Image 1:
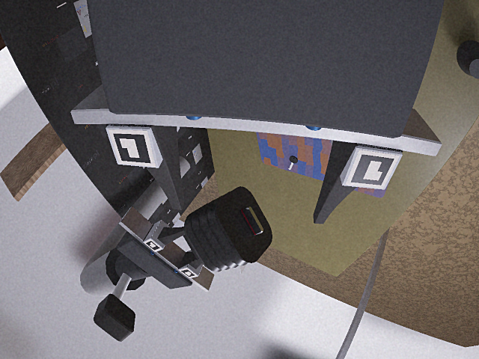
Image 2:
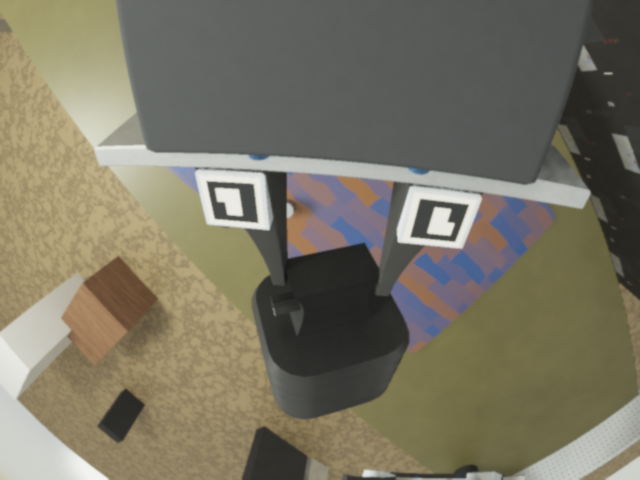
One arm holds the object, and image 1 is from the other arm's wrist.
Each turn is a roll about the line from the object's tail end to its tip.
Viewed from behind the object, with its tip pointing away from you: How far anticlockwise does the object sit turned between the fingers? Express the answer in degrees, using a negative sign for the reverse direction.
24
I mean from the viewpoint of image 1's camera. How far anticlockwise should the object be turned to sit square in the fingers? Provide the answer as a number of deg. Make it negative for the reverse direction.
24
